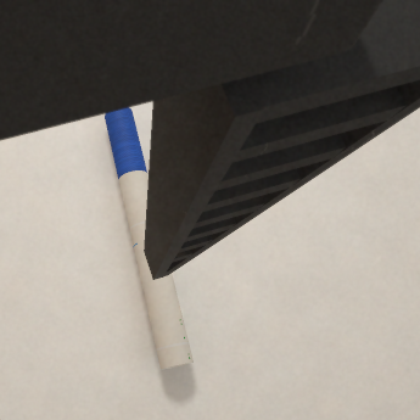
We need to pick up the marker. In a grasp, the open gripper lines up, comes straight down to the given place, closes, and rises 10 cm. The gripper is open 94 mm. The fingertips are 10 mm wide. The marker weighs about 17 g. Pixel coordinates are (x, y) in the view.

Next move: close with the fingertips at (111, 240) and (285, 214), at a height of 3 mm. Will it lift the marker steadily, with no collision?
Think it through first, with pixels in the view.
Way in: clear.
The fingers overlap it by 13 mm from their tips.
Width at the pads: 15 mm
Once gripped, the pads press on it head-on.
Weight: about 17 g
Center of mass: (145, 228), 2 mm horizontally from the middle of where it's gripped
The pads can hold that.
Answer: Yes
